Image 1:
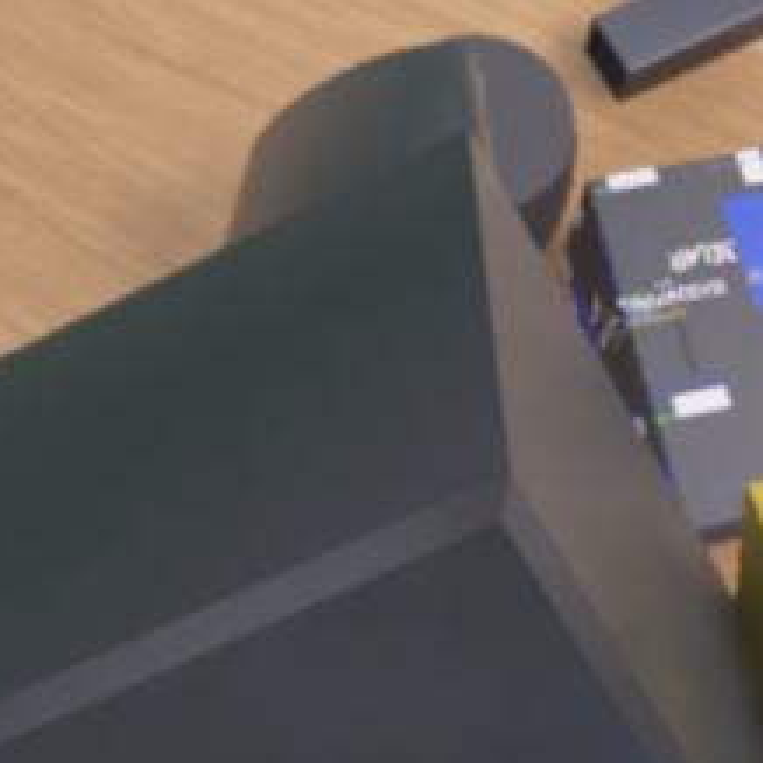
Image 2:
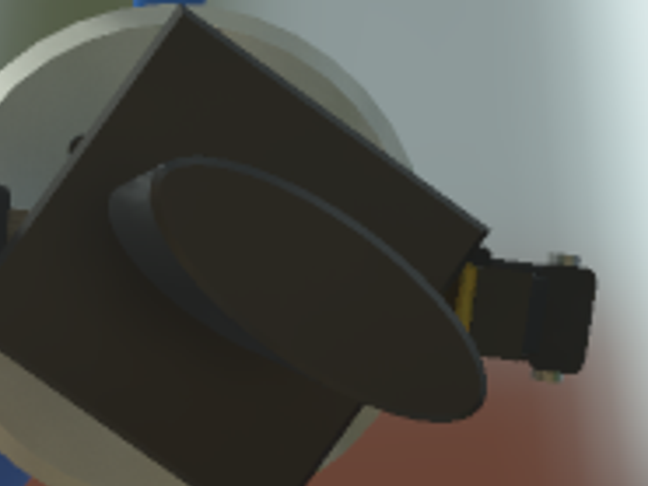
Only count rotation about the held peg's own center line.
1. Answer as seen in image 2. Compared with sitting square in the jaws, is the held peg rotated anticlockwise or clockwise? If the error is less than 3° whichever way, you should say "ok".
Clockwise
